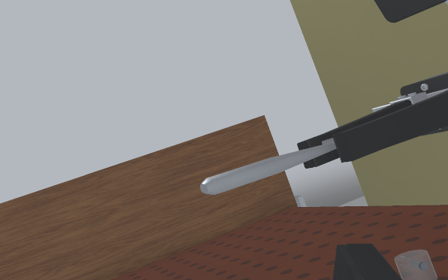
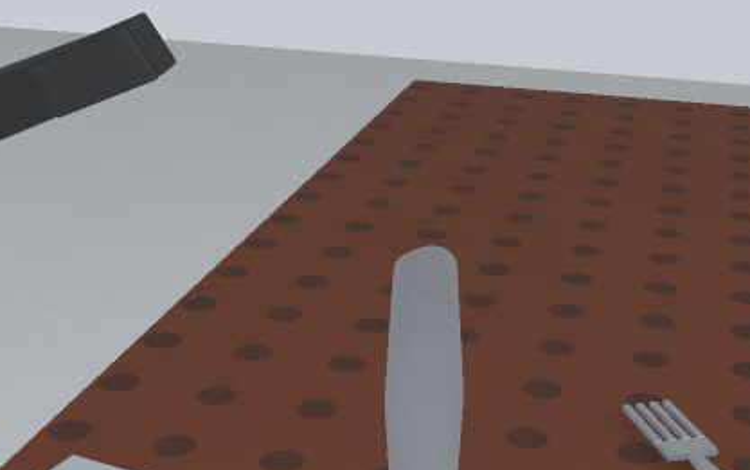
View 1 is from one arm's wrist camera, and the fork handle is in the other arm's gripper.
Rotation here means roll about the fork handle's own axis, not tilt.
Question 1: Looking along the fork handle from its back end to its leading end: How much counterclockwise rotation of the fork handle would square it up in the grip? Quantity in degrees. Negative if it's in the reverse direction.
-17

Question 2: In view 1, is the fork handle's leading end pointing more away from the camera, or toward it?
toward

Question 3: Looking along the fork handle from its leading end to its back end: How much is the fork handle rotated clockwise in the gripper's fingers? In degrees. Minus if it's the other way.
17
